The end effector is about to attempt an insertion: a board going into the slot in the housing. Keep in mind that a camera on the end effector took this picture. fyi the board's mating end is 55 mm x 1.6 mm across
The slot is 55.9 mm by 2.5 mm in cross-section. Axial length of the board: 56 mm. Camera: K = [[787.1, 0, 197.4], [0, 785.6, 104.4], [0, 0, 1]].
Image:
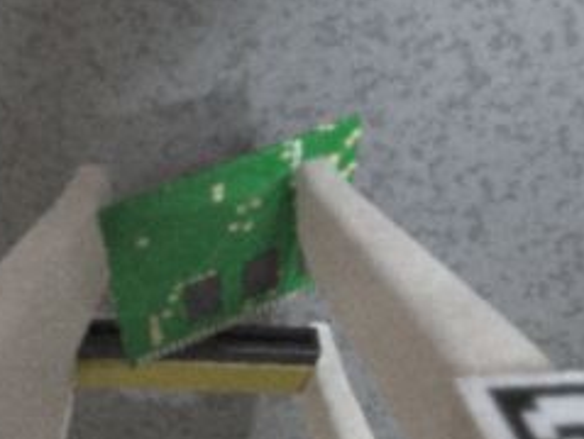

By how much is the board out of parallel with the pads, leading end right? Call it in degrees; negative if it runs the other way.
0
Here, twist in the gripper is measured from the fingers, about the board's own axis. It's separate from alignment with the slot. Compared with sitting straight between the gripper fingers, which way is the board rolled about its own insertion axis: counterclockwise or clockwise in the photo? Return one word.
counterclockwise
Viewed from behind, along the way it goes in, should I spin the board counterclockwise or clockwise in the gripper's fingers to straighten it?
clockwise
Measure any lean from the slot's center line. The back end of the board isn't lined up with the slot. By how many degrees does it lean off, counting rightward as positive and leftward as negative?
-10°
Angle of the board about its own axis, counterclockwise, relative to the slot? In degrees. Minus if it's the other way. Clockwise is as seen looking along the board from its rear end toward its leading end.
23
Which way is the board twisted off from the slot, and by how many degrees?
Counterclockwise, 23°
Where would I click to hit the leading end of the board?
(236, 321)
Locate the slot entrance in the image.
(201, 334)
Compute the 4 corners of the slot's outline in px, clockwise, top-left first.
(87, 325), (310, 334), (311, 343), (87, 334)
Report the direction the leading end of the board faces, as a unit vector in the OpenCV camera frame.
[0.04, 0.72, 0.69]
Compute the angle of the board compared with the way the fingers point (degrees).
62°
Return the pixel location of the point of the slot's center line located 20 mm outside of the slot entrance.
(213, 290)
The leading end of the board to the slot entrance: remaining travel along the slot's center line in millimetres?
11.1 mm
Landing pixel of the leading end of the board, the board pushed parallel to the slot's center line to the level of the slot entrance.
(228, 344)
